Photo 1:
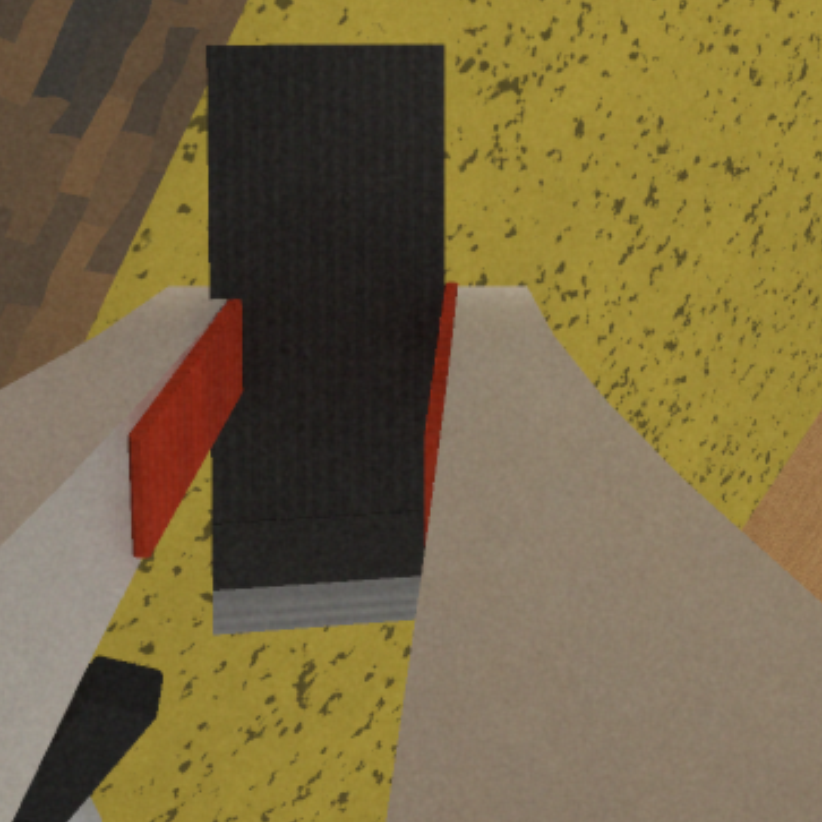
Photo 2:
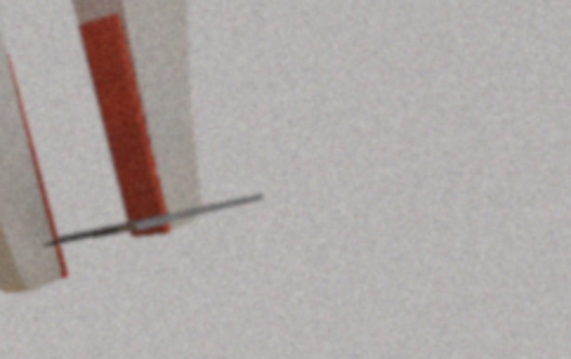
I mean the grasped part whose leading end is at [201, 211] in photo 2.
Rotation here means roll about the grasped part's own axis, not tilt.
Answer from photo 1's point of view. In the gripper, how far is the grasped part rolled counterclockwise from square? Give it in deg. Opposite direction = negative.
8

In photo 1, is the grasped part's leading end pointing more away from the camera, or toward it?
Away

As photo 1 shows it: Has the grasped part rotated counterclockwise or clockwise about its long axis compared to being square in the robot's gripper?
Counterclockwise

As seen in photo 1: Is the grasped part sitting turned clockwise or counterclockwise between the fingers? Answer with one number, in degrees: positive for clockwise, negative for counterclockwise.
-8

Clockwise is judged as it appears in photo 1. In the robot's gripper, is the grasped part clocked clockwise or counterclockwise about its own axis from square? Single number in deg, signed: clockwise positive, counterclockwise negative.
-8
